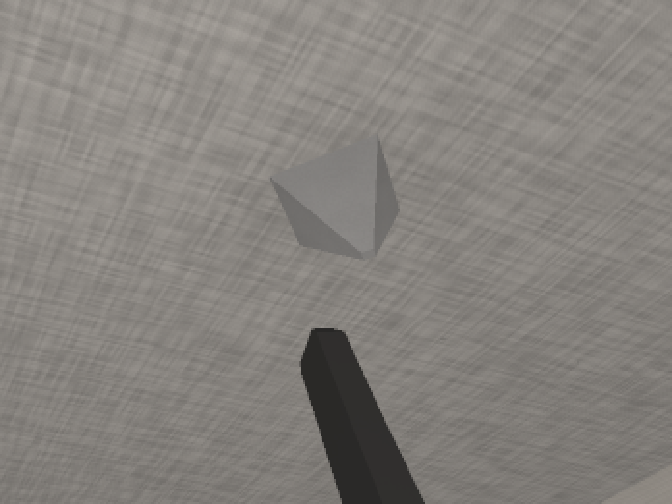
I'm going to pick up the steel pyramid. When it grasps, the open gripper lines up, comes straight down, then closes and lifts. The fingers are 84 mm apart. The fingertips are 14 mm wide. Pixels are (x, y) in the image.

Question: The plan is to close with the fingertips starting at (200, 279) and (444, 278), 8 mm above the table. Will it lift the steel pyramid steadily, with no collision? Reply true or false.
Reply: false
